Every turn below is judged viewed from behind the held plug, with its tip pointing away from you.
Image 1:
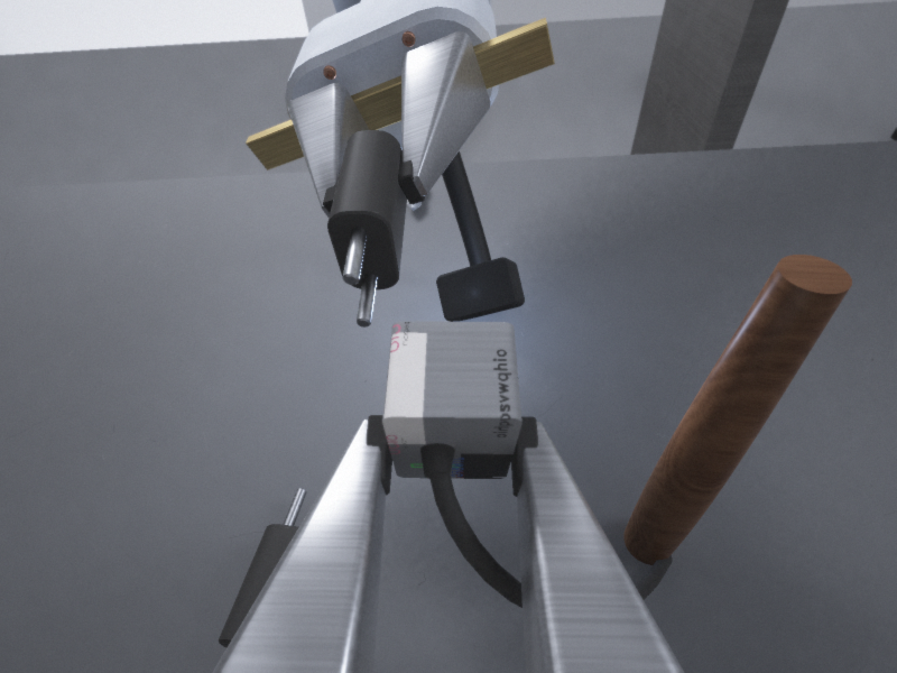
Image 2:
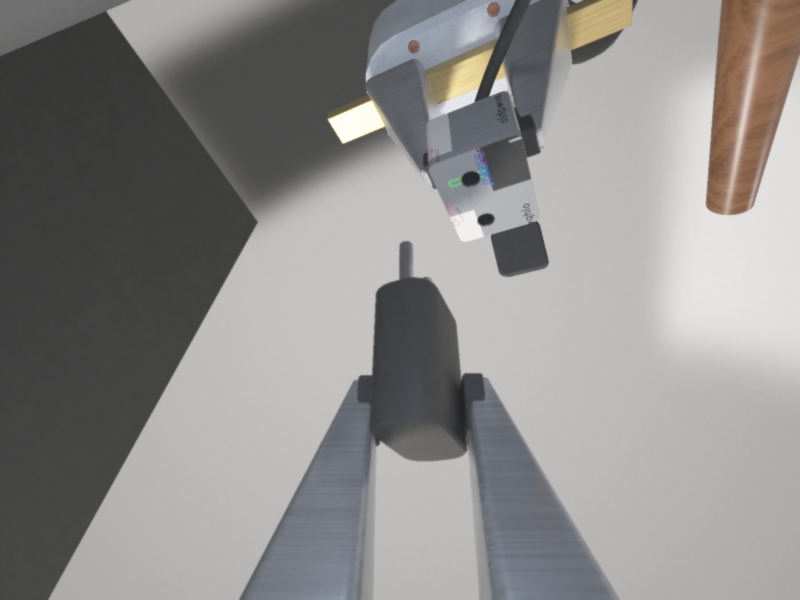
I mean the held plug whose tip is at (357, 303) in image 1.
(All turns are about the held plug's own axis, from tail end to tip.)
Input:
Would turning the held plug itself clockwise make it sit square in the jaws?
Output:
Yes

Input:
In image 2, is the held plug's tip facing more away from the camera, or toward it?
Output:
Away

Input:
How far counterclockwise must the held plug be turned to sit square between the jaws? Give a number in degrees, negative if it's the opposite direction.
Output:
-19.2
